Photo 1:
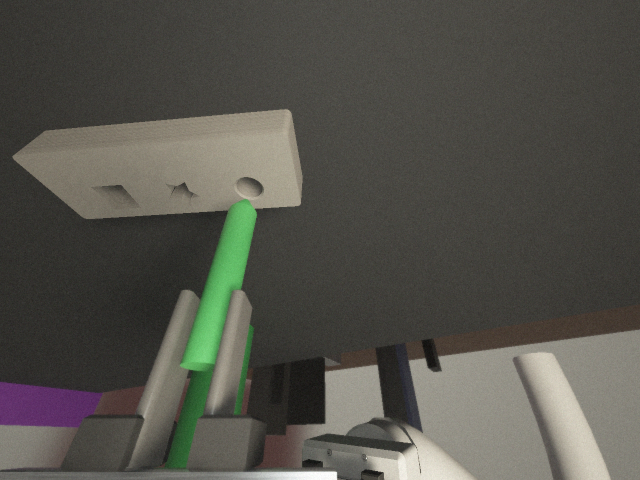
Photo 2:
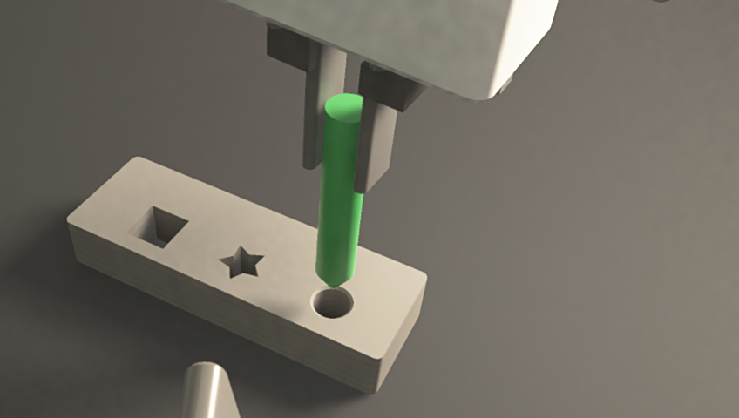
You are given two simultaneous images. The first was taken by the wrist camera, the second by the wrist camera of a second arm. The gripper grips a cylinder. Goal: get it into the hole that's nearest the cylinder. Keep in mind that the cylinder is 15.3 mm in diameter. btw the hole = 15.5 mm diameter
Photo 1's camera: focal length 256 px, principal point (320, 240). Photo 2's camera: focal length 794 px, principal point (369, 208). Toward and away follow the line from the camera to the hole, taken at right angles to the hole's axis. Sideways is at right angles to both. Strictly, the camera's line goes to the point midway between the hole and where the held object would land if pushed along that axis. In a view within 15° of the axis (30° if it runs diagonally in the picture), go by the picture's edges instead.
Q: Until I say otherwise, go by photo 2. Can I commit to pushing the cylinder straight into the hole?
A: Yes. It's lined up and straight, so push it straight in.
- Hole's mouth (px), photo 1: (249, 188)
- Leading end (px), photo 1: (245, 201)
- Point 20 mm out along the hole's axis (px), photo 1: (243, 212)
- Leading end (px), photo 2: (333, 284)
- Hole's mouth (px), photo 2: (331, 301)
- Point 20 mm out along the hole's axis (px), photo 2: (334, 269)
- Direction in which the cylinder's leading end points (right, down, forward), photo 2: [-0.09, 0.71, 0.70]
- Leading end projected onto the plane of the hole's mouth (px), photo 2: (331, 301)
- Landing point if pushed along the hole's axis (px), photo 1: (249, 188)
